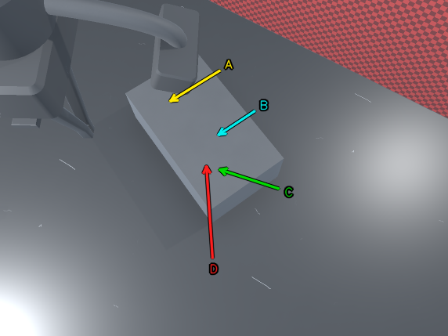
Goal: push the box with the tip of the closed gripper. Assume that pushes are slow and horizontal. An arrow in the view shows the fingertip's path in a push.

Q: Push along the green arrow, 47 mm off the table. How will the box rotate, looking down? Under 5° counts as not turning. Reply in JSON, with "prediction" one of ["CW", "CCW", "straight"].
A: {"prediction": "CW"}
